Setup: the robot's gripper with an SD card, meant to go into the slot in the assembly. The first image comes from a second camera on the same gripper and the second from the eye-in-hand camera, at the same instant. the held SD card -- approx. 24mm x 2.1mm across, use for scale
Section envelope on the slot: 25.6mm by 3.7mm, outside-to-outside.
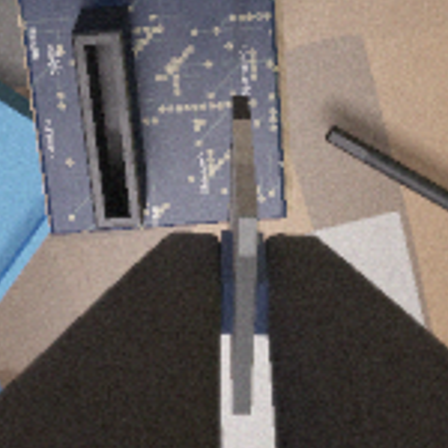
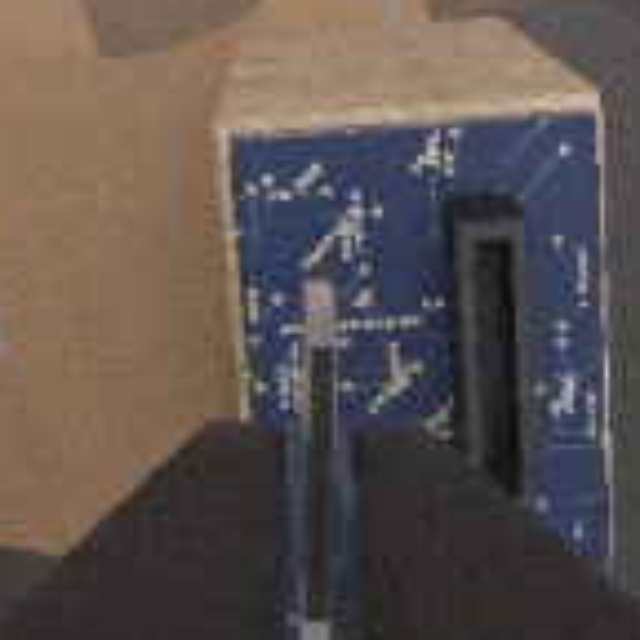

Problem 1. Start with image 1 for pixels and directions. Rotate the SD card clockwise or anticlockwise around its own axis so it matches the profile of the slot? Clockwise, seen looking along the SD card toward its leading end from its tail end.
anticlockwise
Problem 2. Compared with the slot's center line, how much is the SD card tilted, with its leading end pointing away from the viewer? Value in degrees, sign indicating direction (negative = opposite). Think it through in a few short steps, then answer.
If it were straight, the SD card would be seen about 23° from end-on
It's seen about 26° from end-on
Its tail end leans 26 - 23 = 3° away from the viewer, so its leading end points toward the viewer
Answer: -3
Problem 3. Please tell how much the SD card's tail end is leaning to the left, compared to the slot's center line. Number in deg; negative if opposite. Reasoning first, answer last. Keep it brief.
Leading end at (237, 183)
30 mm back along its center line: (244, 309)
If it were straight, that would be at (243, 295)
The difference has a component of 2.5 px to the right
At about 9.62 px/mm, that's 2.5 / 9.62 = 0.3 mm
Its tail end leans asin(0.3 / 30) = 1° that way, so its leading end points to the left
Answer: -1
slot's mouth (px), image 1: (108, 133)
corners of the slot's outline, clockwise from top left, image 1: (83, 44), (111, 42), (131, 217), (105, 219)
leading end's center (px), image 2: (314, 403)
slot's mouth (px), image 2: (498, 370)
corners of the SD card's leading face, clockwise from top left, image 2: (304, 265), (329, 265), (322, 536), (298, 536)
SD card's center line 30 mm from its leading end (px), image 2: (318, 507)
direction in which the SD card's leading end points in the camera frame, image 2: [-0.01, -0.21, 0.98]
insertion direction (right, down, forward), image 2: [-0.01, -0.26, 0.97]
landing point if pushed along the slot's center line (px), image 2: (312, 357)
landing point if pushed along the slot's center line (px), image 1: (235, 142)
